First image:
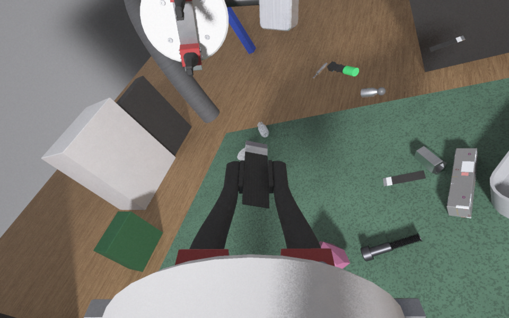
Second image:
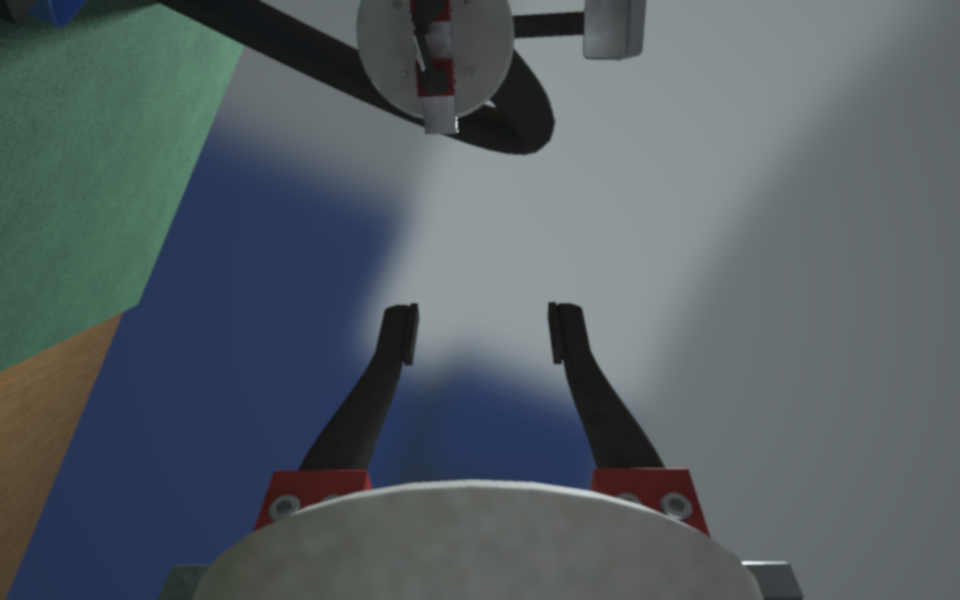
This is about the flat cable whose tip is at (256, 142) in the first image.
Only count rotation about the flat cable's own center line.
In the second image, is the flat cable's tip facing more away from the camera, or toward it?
Toward
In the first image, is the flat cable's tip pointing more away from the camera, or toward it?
Away
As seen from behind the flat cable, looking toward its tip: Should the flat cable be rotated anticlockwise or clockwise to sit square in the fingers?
Anticlockwise
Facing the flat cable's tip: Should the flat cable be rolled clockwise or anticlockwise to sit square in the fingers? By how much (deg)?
Clockwise, 14 degrees
